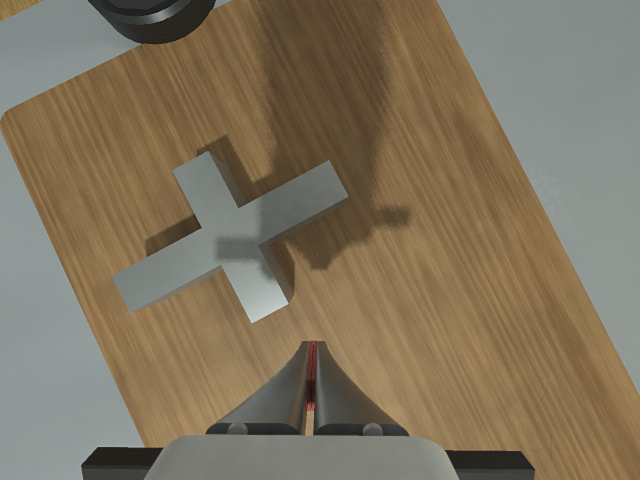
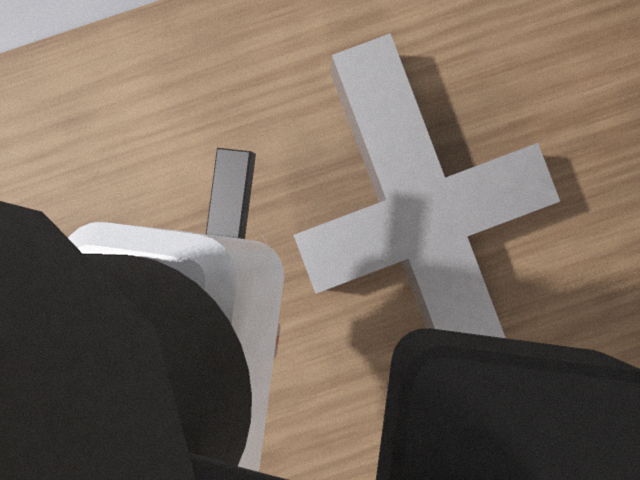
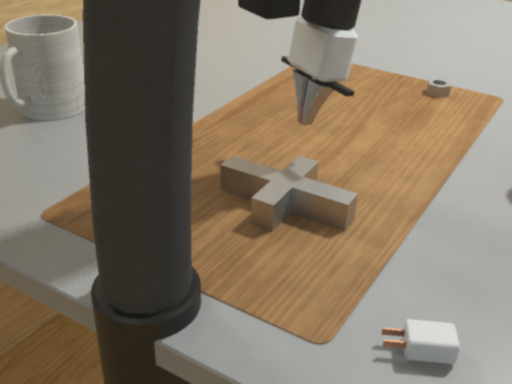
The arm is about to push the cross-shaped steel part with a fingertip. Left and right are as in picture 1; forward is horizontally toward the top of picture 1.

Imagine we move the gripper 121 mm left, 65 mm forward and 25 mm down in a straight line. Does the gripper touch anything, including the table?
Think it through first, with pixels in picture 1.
Path of the gripper's tip: (313, 353) to (110, 222)
Height above the table: 60 mm to 35 mm
Nothing is in the way.
Answer: No.
